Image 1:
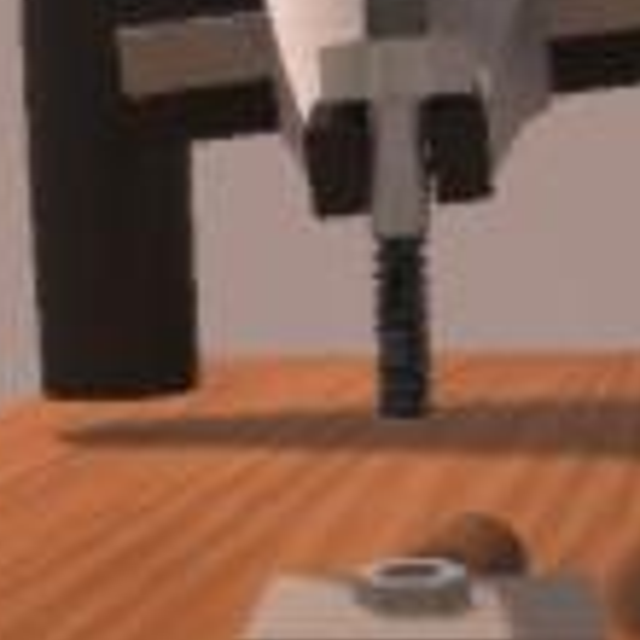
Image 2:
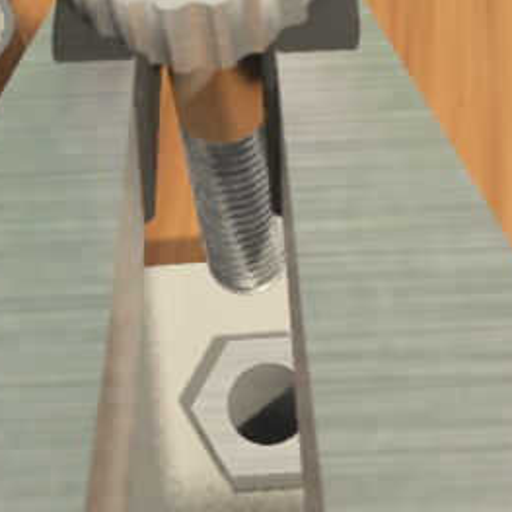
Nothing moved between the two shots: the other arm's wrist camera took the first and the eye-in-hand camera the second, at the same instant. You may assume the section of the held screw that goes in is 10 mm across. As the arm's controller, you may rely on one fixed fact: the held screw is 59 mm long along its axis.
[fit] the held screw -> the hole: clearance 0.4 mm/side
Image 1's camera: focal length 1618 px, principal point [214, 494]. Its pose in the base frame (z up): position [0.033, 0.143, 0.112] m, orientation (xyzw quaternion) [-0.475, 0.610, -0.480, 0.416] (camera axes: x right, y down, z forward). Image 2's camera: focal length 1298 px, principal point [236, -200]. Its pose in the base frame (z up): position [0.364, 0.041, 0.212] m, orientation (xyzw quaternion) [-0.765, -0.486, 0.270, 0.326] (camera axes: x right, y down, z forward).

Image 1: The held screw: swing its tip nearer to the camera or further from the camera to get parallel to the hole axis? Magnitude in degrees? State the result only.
0°
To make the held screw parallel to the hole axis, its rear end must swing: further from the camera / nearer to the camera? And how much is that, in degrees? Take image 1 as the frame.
0°
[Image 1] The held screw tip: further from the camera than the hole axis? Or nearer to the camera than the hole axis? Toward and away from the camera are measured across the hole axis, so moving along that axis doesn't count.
Nearer
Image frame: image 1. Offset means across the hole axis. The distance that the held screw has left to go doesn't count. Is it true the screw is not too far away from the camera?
Yes
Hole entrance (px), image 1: [410, 571]
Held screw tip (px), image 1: [405, 419]
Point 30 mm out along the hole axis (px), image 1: [405, 395]
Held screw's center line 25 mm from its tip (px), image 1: [401, 265]
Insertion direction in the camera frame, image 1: [0.05, 0.98, 0.19]
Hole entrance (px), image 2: [268, 403]
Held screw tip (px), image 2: [247, 258]
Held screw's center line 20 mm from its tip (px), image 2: [231, 161]
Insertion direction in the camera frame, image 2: [0.10, 0.76, 0.64]
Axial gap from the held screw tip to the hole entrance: 26.8 mm
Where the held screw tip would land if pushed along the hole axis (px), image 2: [265, 366]
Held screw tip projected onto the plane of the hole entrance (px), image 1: [410, 578]
